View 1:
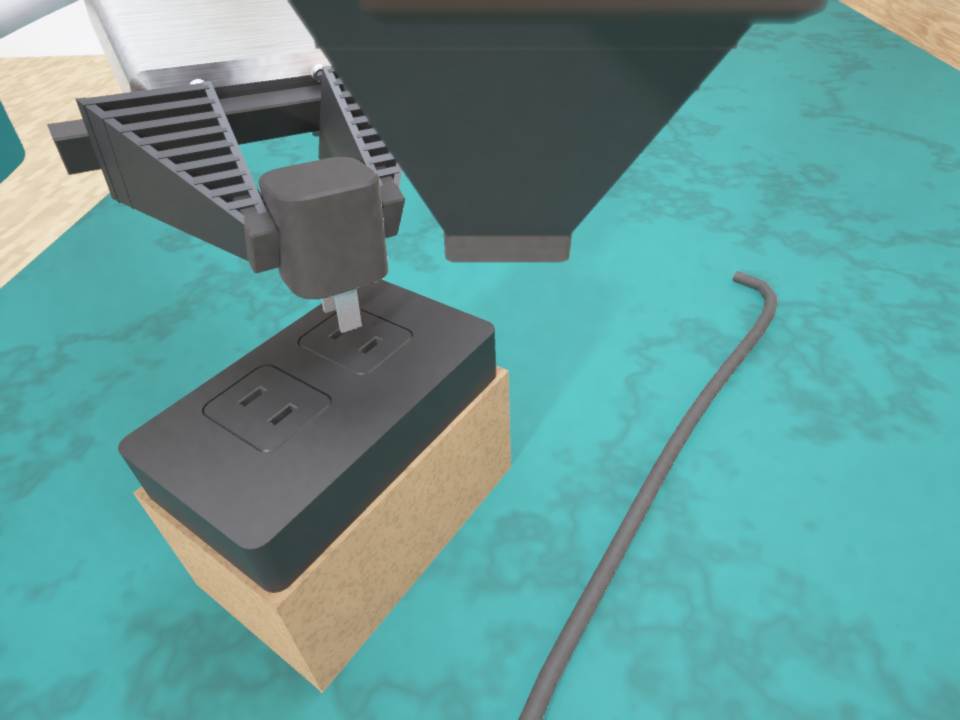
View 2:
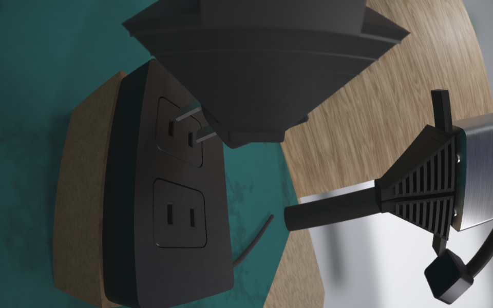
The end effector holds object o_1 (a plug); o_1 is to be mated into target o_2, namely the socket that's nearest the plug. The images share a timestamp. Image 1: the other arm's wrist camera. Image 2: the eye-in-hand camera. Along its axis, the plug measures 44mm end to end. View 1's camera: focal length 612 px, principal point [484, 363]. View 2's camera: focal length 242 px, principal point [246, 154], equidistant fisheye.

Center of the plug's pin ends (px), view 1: [342, 319]
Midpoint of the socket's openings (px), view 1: [355, 337]
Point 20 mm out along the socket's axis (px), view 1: [342, 283]
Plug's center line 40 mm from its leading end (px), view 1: [321, 192]
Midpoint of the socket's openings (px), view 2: [181, 133]
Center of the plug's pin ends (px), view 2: [187, 126]
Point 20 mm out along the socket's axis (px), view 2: [221, 117]
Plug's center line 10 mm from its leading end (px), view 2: [208, 116]
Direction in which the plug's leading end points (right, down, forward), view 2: [-0.88, 0.32, 0.34]
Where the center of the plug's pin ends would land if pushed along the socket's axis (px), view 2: [176, 130]
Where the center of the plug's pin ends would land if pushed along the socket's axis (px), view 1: [346, 334]
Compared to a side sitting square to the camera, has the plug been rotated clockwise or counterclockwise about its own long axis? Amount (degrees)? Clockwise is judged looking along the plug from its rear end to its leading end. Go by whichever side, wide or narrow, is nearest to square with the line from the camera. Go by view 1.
Counterclockwise, 18°
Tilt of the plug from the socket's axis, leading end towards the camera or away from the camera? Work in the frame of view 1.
Towards
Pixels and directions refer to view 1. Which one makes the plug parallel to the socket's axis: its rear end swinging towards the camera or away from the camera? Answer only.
Towards
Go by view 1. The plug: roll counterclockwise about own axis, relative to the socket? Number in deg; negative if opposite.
-21
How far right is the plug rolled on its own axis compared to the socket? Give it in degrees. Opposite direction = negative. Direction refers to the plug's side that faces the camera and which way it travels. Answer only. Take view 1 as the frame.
-21
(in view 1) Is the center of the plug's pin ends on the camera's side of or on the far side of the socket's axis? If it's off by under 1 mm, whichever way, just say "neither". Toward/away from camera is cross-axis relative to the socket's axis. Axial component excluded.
Far side
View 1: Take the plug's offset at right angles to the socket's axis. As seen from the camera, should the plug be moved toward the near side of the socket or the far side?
near
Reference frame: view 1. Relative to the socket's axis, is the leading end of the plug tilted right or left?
Left
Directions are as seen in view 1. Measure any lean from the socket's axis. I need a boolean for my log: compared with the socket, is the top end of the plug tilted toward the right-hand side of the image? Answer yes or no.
yes
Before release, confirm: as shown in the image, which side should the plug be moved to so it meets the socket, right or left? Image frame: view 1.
Right
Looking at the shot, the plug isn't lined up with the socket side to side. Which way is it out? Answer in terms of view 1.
Left
